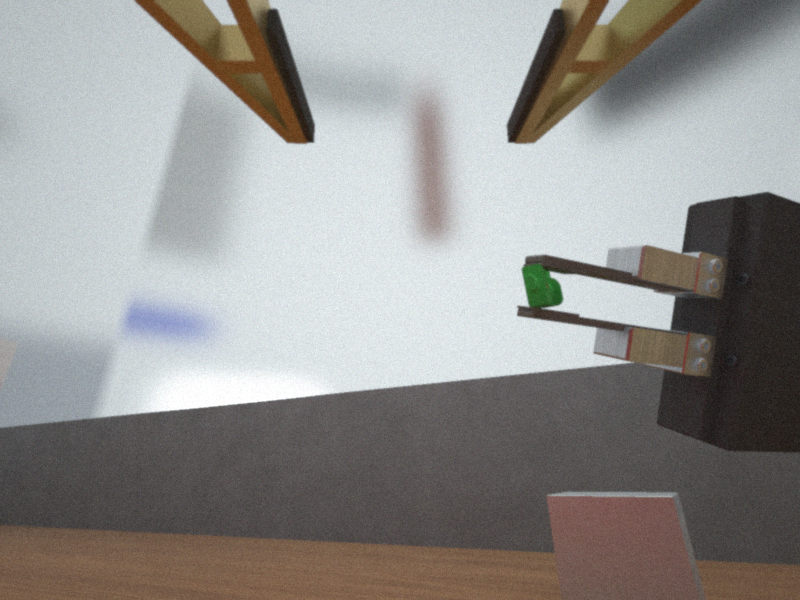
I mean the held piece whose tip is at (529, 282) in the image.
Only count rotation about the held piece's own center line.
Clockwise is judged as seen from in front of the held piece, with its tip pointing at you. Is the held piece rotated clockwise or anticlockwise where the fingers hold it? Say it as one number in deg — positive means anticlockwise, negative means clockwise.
19
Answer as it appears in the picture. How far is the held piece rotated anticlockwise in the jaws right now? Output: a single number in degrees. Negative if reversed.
19
